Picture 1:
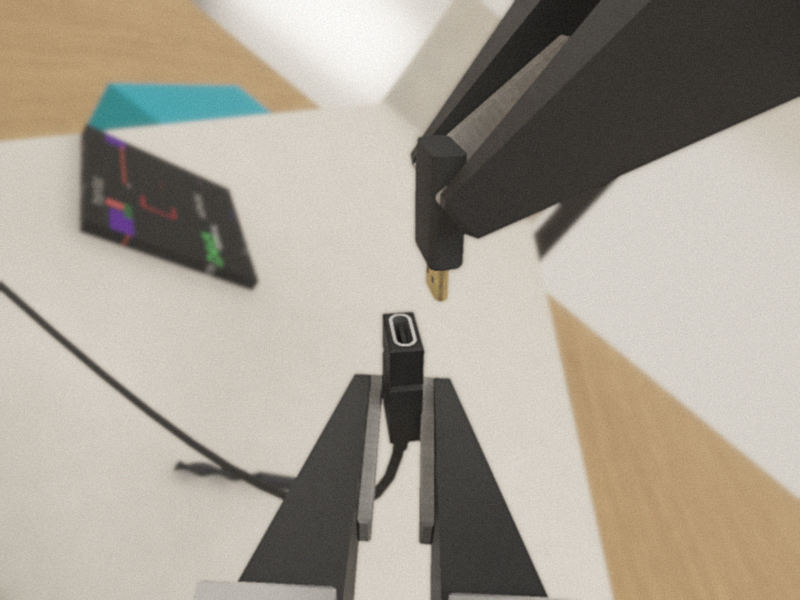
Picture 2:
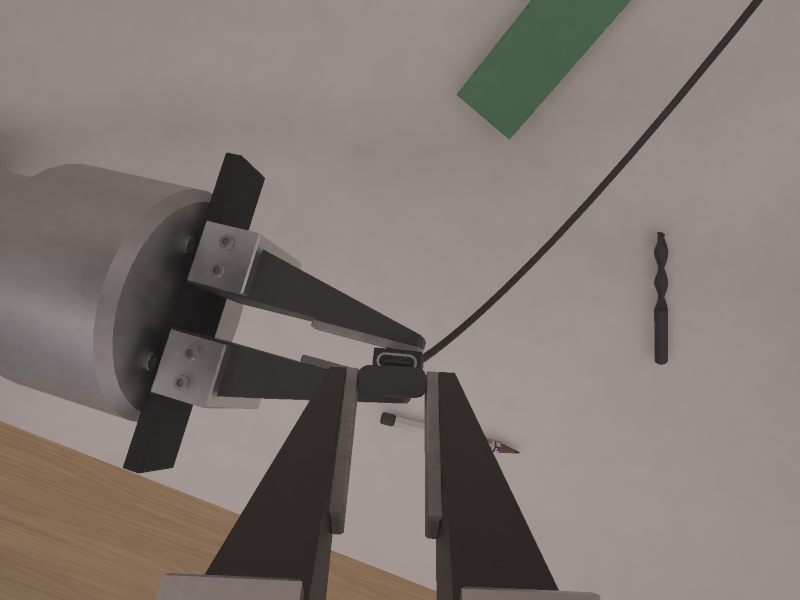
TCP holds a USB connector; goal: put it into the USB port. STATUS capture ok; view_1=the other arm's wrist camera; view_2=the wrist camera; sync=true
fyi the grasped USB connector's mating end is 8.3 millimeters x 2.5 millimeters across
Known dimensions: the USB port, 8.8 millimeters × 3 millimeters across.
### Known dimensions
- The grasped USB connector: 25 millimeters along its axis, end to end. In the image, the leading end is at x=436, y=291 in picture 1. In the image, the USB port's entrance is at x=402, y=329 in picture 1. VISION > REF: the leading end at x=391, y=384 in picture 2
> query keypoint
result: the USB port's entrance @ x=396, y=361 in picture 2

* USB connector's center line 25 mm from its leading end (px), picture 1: x=440, y=147
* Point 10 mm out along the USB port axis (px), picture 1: x=403, y=282
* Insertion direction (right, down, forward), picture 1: [-0.01, 0.83, 0.55]
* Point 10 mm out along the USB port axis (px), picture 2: x=393, y=358
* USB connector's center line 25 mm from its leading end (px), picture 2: x=392, y=380
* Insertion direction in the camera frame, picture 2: [0.06, 0.17, 0.98]
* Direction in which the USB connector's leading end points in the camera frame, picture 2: [-0.01, 0.17, 0.99]
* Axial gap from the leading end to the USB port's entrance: 7.8 mm
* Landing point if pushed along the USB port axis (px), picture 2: x=394, y=385
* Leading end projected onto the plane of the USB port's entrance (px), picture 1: x=434, y=327

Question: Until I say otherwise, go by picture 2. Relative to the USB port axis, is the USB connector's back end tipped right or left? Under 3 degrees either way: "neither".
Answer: Right

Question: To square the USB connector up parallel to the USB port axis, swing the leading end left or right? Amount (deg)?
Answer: Right, 4 degrees

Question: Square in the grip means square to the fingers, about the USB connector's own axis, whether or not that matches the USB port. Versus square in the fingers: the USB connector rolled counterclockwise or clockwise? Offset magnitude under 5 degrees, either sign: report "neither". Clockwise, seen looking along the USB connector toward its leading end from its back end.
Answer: neither

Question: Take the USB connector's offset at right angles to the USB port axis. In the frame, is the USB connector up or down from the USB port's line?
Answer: It's down from the line in the frame.
